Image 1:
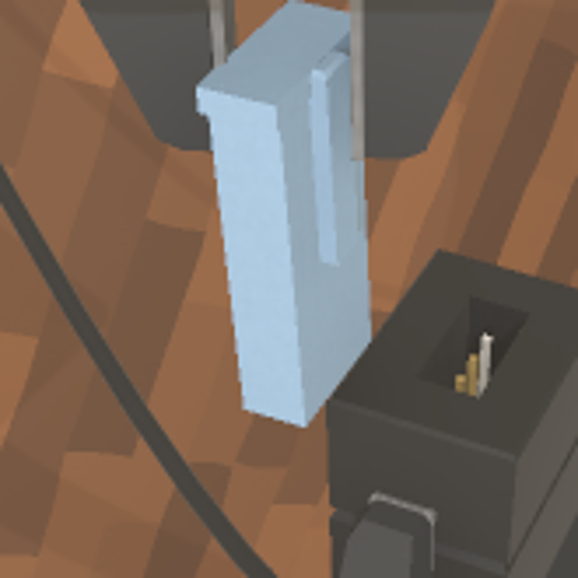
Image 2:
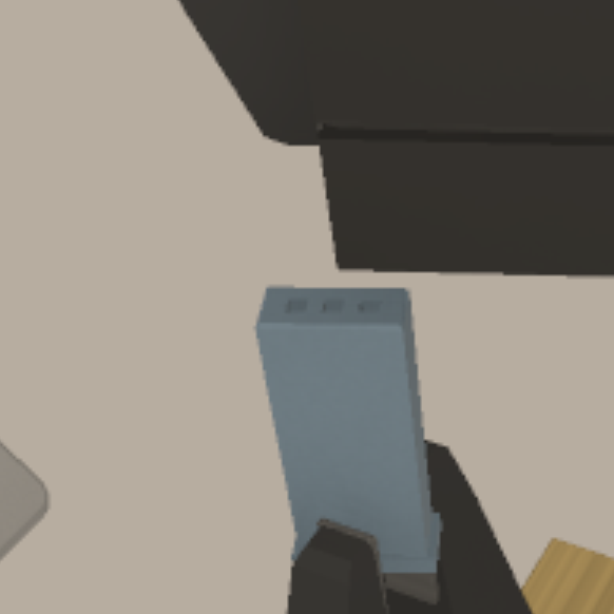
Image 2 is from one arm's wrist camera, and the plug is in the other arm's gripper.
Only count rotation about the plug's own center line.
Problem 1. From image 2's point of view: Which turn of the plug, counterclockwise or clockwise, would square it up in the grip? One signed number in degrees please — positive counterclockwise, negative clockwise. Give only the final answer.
-23
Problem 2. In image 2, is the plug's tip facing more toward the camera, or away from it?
Toward
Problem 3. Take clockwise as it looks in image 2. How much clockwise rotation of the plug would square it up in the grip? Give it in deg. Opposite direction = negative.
23
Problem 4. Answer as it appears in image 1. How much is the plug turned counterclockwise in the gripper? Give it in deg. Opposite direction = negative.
-23
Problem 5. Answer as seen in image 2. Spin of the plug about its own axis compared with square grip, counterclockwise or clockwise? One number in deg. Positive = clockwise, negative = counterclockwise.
-23
